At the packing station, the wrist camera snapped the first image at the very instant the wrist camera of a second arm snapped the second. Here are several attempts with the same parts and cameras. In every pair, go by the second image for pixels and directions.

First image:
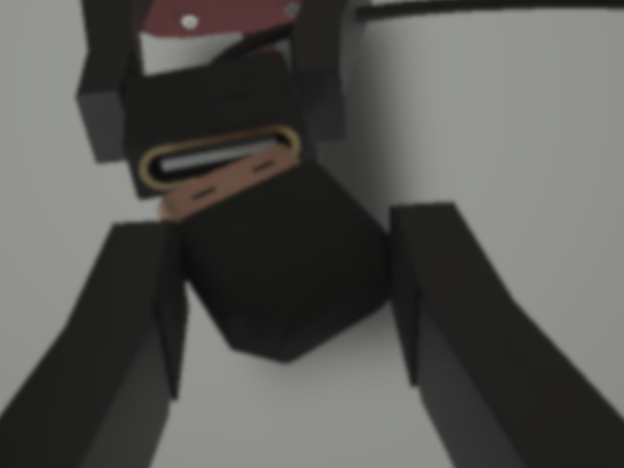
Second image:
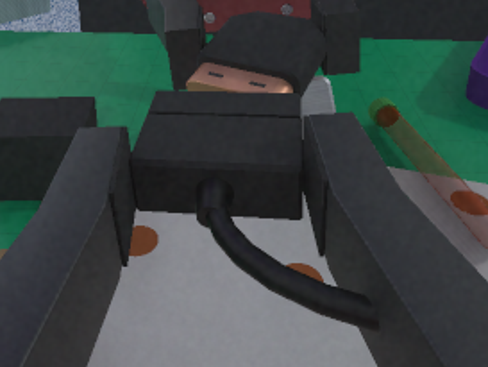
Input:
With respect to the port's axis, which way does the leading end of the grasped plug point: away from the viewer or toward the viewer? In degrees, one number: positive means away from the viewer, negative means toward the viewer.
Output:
14

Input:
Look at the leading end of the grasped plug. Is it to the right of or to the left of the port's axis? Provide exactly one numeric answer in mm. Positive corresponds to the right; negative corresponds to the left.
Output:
0

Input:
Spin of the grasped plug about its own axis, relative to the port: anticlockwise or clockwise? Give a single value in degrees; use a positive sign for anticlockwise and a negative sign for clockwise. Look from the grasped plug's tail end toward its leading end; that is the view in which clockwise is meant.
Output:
-3

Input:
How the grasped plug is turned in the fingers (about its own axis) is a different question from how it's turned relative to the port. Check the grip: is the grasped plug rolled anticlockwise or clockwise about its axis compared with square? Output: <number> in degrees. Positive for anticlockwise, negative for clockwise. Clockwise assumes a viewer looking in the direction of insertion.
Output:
-3

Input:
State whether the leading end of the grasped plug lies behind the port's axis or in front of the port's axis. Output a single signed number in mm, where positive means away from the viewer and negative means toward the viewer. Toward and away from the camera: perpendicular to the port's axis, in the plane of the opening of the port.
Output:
0
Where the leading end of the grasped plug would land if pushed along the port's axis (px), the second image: [228, 114]

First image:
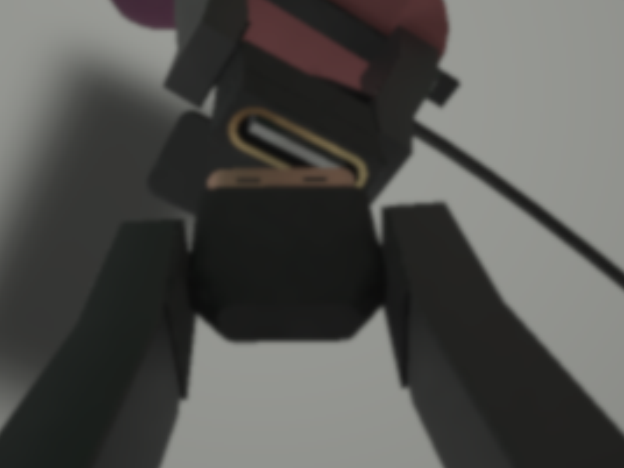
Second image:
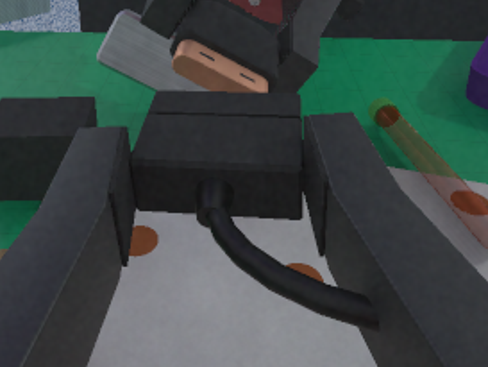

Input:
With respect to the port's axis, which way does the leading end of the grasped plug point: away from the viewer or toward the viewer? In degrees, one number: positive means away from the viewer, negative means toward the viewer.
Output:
2

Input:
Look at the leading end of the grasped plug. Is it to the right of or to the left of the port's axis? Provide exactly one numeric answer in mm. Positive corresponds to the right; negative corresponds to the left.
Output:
-3

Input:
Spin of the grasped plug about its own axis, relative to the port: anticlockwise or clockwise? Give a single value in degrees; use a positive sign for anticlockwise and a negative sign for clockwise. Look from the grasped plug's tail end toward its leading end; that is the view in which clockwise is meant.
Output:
31

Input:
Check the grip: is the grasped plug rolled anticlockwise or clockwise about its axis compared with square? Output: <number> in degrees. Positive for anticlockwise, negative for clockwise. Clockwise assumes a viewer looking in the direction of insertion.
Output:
-4

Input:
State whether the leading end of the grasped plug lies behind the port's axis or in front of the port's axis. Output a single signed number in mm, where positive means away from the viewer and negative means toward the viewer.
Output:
-1
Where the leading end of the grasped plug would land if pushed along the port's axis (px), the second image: [214, 106]

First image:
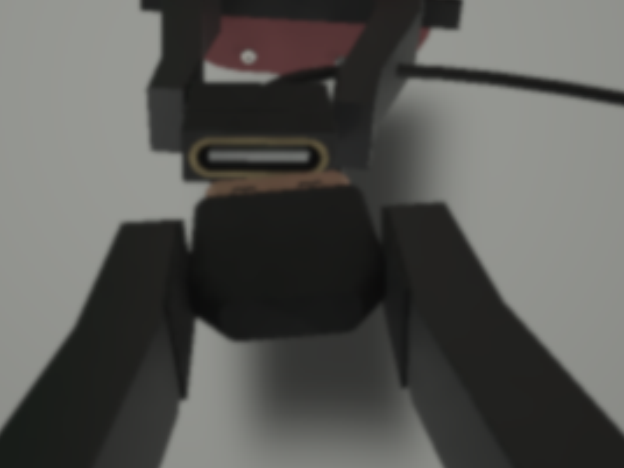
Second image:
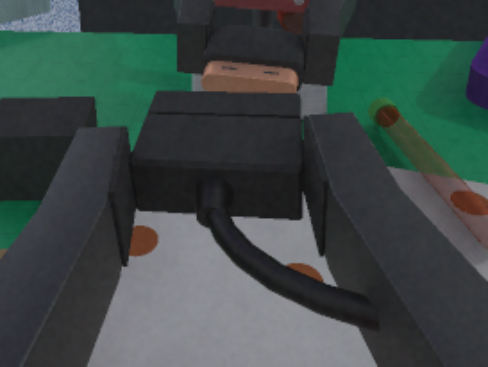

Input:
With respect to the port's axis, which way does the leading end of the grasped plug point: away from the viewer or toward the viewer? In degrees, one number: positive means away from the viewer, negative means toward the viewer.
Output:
-2

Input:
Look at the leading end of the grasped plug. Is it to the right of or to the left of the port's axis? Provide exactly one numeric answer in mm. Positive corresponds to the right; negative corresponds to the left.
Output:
4

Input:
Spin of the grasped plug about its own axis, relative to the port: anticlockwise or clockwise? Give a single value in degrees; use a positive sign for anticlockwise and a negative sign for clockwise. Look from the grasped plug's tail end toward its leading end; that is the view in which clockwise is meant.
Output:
5

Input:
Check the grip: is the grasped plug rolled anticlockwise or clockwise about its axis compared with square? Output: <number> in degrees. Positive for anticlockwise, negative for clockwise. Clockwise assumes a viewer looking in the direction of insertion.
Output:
0

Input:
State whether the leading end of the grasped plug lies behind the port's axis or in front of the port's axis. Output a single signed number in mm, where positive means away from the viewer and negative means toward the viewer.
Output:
5
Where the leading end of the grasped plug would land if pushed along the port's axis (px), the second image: [242, 136]
